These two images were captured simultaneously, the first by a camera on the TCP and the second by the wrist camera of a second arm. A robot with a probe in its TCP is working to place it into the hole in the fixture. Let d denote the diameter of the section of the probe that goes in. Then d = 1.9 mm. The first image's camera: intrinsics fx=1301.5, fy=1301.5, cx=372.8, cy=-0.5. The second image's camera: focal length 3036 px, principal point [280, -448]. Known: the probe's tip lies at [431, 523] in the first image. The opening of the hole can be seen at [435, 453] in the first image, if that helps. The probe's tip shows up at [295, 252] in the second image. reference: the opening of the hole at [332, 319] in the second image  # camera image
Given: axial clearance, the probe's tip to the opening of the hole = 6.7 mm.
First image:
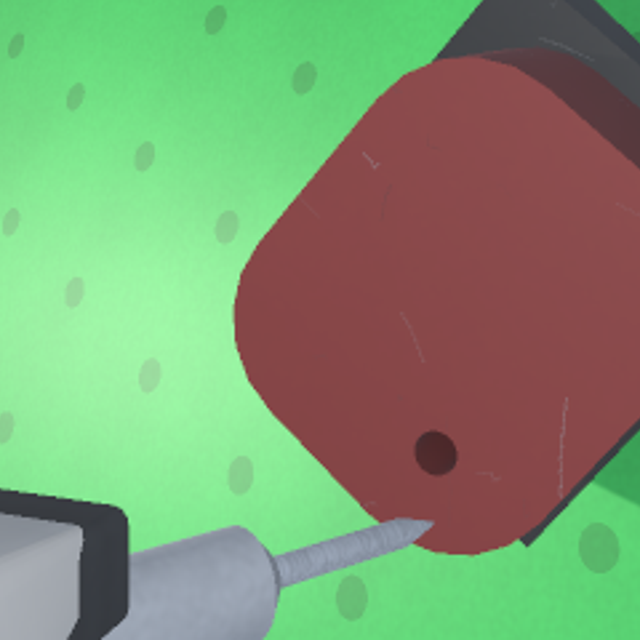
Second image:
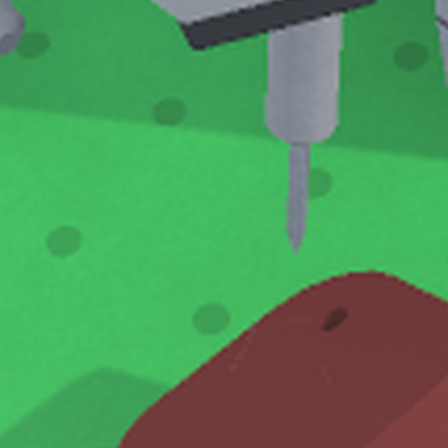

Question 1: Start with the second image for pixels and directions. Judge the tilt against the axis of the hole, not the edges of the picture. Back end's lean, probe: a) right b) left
a
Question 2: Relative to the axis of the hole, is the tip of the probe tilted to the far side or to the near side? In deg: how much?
18° to the far side
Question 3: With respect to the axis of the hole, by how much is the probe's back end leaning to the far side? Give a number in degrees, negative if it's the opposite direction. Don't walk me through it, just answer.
-18
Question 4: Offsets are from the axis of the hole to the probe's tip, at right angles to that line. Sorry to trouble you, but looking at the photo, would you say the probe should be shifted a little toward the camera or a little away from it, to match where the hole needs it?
toward
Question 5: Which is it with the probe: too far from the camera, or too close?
Too far from the camera, 3.0 mm.
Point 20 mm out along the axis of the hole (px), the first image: [341, 561]
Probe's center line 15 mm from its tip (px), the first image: [260, 577]
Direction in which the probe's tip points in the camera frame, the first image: [0.74, 0.05, 0.67]
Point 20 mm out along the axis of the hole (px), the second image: [246, 154]
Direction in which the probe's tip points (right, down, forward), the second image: [-0.03, 0.88, 0.48]
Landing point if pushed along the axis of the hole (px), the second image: [323, 306]
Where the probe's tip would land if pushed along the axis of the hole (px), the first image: [457, 489]
